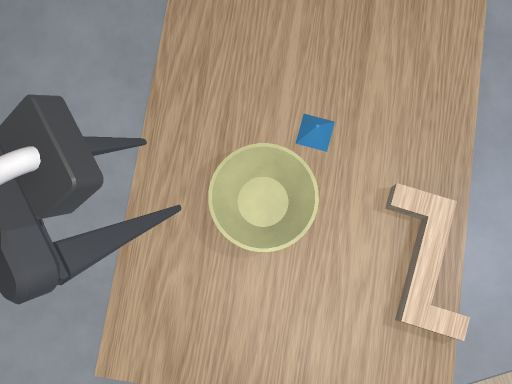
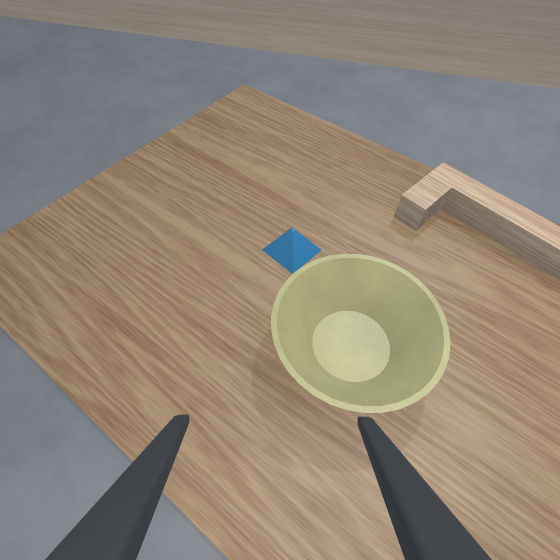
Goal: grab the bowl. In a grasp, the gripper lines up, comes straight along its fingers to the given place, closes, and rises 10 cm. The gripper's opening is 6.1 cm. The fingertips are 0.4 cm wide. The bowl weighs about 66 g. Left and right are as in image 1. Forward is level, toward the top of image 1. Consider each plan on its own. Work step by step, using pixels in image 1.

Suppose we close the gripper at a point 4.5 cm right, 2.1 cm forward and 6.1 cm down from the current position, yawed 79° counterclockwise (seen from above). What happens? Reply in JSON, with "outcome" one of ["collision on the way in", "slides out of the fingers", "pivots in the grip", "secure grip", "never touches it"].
Open fingertips: (189, 175) and (249, 157)
Their height above the table: 3.2 cm
Way in: clear.
The fingers overlap it by 0.5 cm from their tips.
They meet a corner or a slope.
That's too steep for friction to hold.
Answer: {"outcome": "slides out of the fingers"}

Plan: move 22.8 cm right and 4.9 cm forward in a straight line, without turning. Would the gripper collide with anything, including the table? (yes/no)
Path of the gripper's tip: (162, 174) to (424, 119)
Height above the table: 9.3 cm to 9.3 cm
Nothing is in the way.
Answer: no
